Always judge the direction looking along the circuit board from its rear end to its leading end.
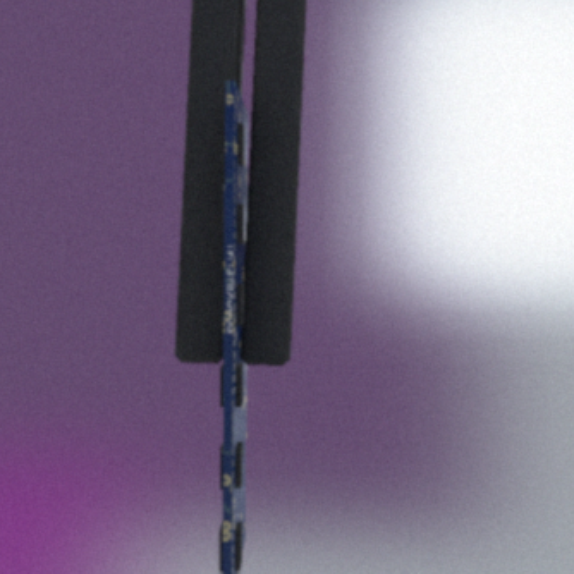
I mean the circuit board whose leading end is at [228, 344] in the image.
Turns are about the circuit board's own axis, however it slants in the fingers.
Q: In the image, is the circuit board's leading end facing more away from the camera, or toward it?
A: Toward
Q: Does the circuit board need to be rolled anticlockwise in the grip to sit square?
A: Yes
